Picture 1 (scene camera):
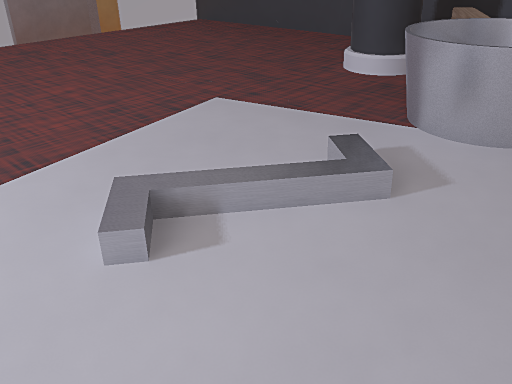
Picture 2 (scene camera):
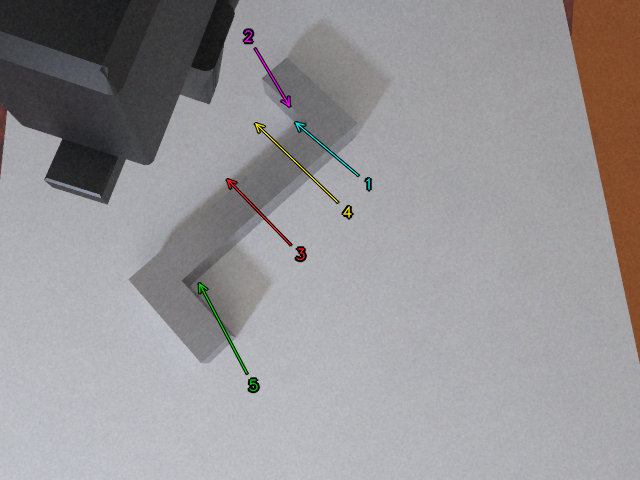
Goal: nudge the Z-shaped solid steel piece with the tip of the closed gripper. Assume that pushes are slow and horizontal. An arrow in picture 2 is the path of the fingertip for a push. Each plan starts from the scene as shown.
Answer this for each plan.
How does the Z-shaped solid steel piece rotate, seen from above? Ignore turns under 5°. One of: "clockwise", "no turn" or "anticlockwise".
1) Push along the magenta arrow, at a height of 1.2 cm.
clockwise
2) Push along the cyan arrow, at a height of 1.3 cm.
anticlockwise
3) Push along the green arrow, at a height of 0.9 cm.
clockwise
